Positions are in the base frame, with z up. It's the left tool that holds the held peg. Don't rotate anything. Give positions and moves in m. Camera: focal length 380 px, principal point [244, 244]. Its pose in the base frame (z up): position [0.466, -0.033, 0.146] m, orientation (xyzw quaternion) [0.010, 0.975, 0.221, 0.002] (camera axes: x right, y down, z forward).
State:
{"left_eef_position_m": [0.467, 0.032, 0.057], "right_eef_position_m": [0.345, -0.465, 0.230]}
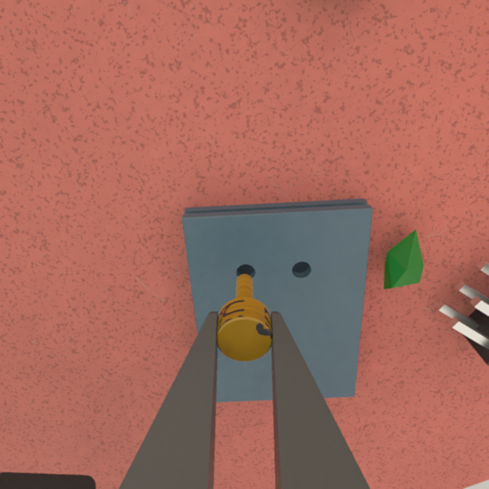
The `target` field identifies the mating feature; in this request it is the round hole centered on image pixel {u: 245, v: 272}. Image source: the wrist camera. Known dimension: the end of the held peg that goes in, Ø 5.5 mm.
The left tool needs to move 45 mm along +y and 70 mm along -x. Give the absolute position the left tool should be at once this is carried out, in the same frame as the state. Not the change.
[0.397, 0.077, 0.057]

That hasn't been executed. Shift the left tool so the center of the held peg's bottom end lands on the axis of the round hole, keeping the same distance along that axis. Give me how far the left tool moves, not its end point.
[0.000, 0.010, 0.000]
